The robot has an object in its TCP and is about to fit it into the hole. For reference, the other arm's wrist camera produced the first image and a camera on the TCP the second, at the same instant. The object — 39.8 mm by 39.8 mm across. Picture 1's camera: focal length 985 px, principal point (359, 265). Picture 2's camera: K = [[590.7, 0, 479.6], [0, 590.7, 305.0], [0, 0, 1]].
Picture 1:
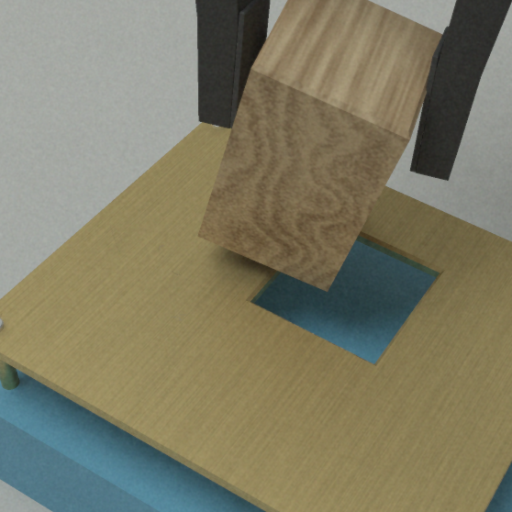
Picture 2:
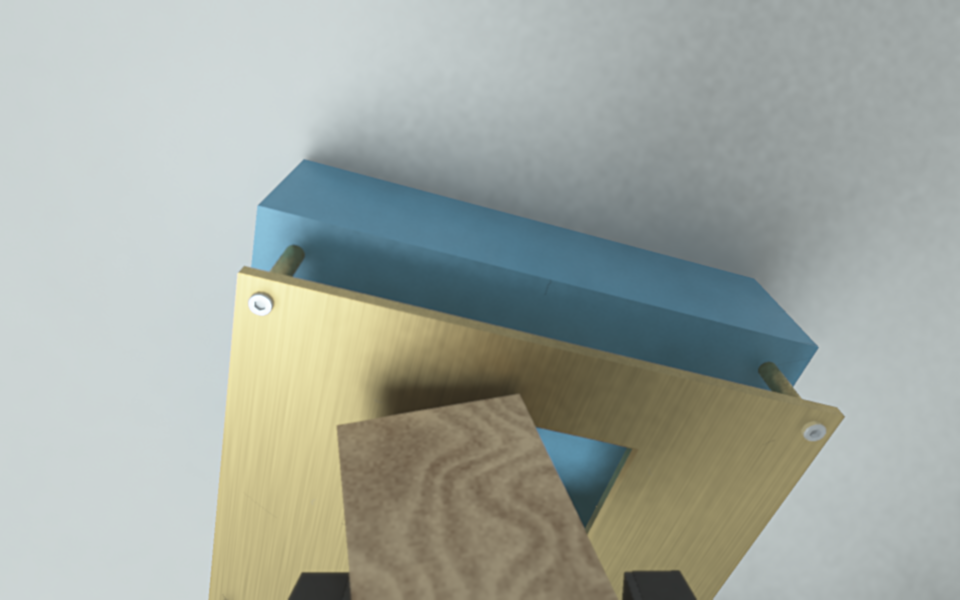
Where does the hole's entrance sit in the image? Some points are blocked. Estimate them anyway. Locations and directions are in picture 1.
(347, 284)

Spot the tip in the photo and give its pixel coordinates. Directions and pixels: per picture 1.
(283, 216)

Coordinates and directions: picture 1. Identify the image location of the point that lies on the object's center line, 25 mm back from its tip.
(306, 164)

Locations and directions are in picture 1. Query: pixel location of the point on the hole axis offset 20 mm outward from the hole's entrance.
(352, 236)

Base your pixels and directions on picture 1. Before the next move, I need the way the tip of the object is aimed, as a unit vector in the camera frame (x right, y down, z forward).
[-0.31, 0.54, 0.78]

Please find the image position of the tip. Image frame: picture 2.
(432, 468)

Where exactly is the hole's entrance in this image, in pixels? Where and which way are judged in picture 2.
(529, 493)

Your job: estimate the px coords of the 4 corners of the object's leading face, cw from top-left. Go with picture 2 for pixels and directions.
(342, 424), (512, 395), (505, 505), (359, 536)

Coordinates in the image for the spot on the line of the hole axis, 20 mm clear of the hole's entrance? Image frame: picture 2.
(536, 560)

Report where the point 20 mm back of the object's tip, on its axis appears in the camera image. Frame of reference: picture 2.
(451, 541)

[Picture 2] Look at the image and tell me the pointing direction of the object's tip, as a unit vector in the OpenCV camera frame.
[-0.26, -0.53, 0.81]

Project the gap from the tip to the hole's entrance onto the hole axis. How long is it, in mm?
6.4 mm

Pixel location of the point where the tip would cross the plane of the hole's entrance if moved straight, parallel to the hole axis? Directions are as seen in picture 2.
(434, 450)

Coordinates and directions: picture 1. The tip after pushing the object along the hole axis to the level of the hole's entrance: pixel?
(283, 231)

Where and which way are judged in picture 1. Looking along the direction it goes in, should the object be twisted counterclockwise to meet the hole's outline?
No.

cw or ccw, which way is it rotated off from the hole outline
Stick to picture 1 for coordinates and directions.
ccw

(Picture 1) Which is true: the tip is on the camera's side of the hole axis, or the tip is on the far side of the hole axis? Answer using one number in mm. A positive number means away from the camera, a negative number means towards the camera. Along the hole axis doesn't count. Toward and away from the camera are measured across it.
+19.5

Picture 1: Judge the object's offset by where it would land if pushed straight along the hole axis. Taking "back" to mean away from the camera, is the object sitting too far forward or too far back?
too far back

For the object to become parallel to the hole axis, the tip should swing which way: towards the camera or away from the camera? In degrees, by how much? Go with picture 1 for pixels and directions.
8° towards

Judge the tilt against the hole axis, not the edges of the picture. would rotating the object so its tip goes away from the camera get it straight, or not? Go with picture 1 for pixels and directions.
no

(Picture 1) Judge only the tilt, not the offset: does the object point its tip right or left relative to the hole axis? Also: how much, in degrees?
13° left
